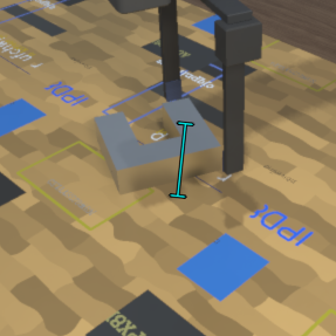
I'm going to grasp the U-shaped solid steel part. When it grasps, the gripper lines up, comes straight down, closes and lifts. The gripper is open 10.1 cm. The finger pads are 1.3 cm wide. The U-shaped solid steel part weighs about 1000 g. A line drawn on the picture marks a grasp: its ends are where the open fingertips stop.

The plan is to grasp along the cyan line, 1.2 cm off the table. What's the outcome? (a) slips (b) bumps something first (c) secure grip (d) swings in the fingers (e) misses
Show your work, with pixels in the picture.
Open fingertips: [185, 123] and [177, 196]
Way in: a finger hits the U-shaped solid steel part at [177, 110].
Answer: b
